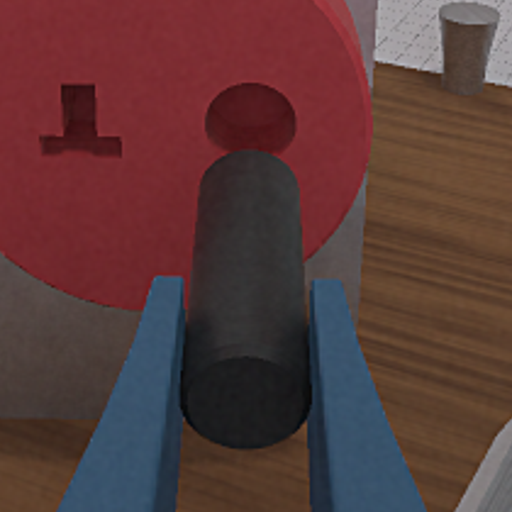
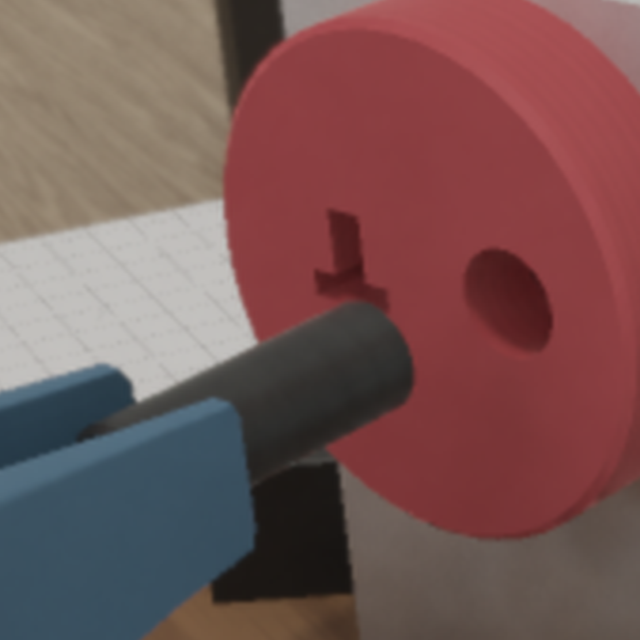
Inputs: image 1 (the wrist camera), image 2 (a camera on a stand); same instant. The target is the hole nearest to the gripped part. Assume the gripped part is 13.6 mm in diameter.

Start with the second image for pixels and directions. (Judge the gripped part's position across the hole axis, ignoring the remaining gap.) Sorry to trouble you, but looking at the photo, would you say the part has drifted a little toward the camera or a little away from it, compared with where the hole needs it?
toward
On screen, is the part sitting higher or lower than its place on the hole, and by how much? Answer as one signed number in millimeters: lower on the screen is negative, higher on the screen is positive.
+1.9 mm
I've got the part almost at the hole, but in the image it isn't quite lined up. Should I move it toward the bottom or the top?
bottom
